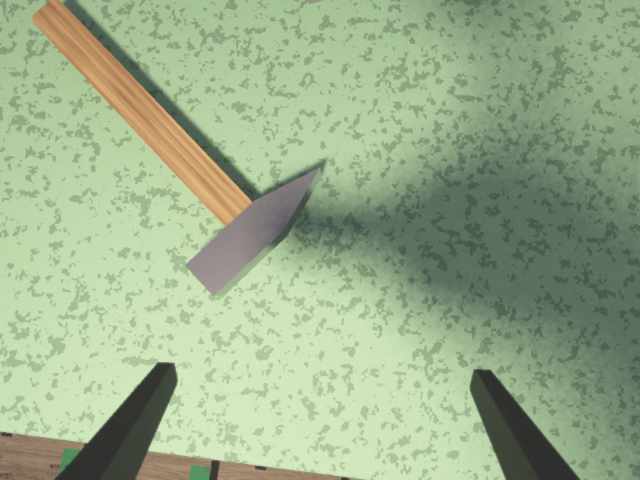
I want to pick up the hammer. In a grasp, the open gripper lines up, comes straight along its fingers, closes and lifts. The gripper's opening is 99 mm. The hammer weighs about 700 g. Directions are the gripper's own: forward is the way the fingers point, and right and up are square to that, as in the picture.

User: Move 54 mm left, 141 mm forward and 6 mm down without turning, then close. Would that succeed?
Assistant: No

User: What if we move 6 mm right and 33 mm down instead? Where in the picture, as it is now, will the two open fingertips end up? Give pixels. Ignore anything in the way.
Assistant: [204, 439] and [470, 445]

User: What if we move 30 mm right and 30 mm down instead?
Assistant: [269, 436] and [539, 442]
